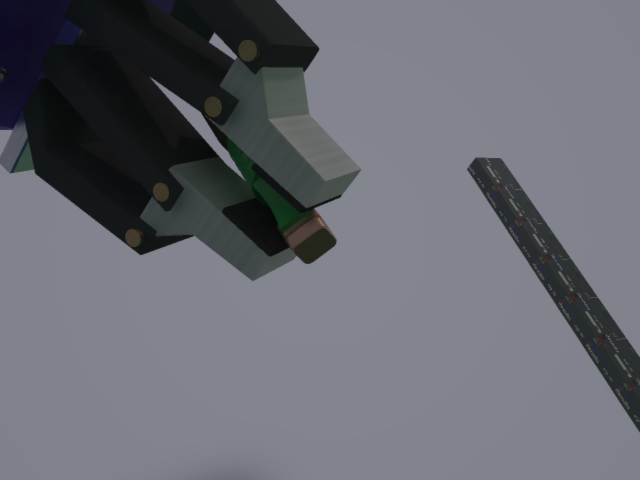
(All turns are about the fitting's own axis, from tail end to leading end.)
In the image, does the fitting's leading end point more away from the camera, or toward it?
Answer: Toward

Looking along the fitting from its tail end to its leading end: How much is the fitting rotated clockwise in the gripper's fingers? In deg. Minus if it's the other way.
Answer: -26
